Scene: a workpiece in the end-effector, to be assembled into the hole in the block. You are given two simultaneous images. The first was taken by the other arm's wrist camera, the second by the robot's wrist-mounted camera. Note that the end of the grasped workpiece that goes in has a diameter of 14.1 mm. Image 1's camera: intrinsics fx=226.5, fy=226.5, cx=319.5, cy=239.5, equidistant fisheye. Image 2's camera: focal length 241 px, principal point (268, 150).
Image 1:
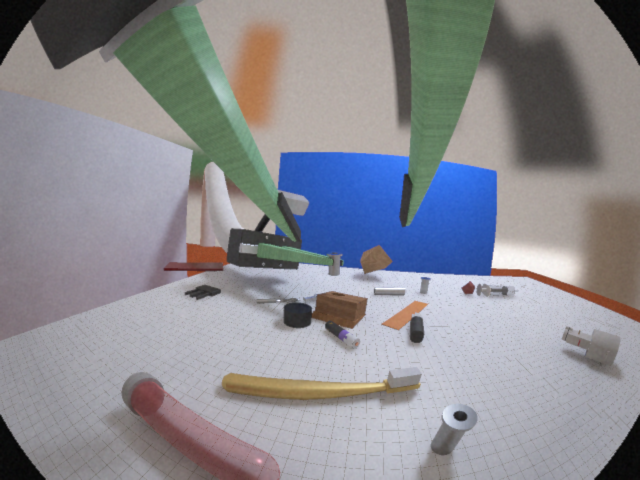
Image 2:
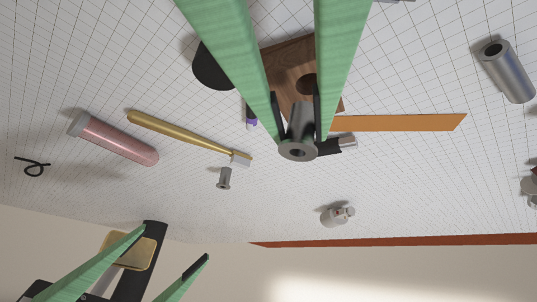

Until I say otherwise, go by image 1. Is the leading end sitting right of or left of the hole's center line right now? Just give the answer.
left
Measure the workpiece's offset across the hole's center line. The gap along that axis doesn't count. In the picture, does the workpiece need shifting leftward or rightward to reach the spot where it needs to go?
It needs shifting rightward.
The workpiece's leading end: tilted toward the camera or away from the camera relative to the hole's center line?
away
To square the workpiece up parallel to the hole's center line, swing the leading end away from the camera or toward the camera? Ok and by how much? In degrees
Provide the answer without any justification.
12° toward
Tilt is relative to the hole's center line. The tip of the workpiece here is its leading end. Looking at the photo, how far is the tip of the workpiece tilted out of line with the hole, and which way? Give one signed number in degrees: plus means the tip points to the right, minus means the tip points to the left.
6°
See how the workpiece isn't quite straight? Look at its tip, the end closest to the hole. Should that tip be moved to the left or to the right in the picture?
Left
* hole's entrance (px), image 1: (338, 294)
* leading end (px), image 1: (334, 274)
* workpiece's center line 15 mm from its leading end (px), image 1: (334, 262)
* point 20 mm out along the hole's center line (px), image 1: (340, 278)
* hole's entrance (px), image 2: (309, 84)
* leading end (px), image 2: (303, 109)
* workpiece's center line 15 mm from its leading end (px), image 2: (300, 133)
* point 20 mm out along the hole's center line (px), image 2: (314, 109)
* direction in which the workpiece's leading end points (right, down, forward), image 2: [0.19, -0.87, 0.46]
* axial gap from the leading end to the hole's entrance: 24.2 mm
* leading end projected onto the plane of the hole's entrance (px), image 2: (299, 78)
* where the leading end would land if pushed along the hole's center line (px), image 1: (331, 293)
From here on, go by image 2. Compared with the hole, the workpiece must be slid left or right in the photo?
Right
